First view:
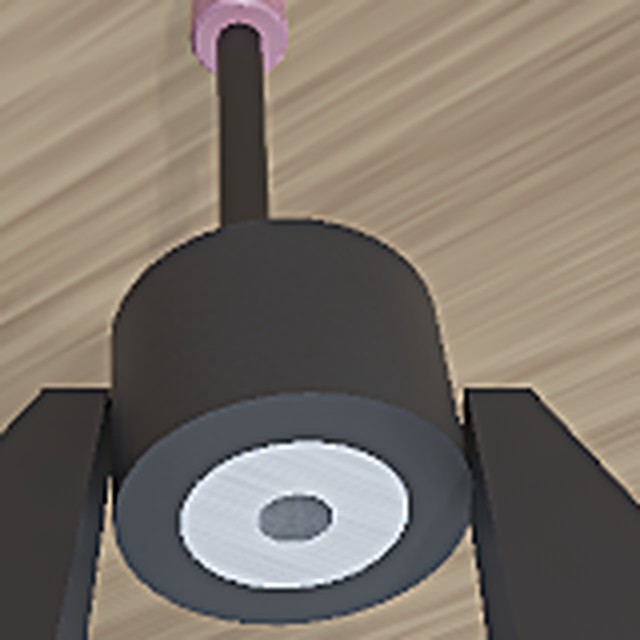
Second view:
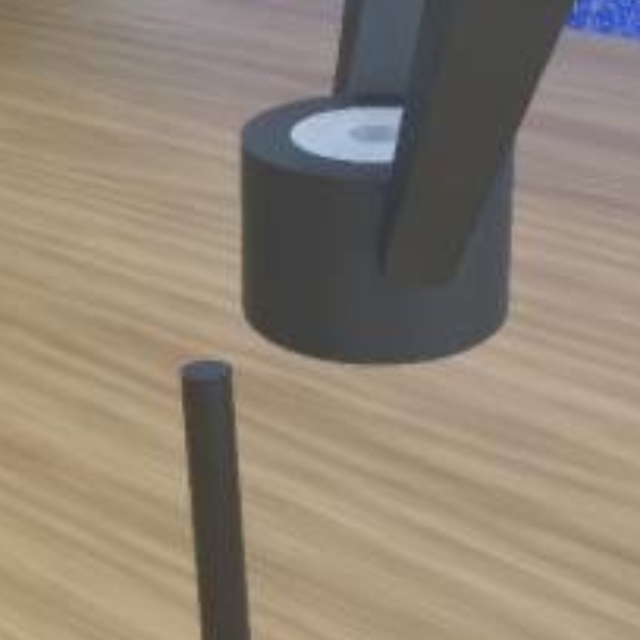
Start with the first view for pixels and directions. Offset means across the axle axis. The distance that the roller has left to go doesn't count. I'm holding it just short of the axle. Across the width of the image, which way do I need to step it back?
To the left.

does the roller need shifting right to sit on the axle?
no

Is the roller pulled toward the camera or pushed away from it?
pulled

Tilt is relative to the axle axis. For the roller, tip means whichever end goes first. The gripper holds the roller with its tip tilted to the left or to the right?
The tip is tilted to the left.

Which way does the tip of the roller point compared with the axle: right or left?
Left

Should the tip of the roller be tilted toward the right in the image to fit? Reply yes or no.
yes

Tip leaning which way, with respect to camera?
Away from the camera.

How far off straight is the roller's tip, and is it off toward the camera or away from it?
2.5°, away from the camera

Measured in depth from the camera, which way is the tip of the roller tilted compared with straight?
Away from the camera
